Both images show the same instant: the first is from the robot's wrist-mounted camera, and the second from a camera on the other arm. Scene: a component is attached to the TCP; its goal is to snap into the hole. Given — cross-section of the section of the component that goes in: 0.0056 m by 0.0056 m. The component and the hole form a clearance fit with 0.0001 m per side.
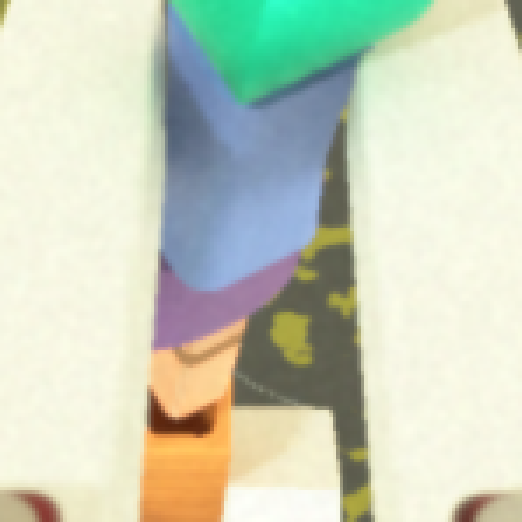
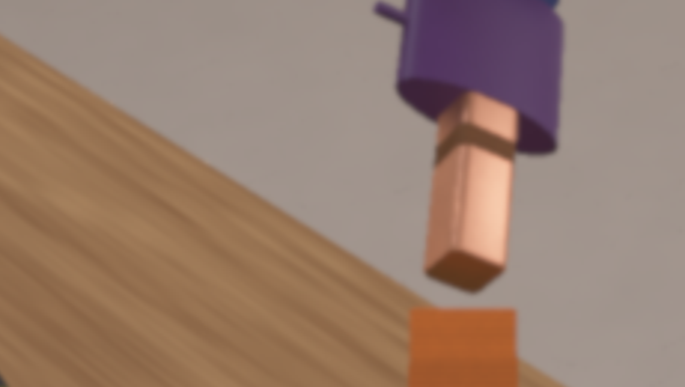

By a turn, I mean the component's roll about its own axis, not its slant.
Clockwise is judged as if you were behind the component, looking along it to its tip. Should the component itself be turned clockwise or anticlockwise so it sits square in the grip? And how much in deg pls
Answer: 32° clockwise
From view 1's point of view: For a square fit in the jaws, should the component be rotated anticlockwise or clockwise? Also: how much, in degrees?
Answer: 32° clockwise
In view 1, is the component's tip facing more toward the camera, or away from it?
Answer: away
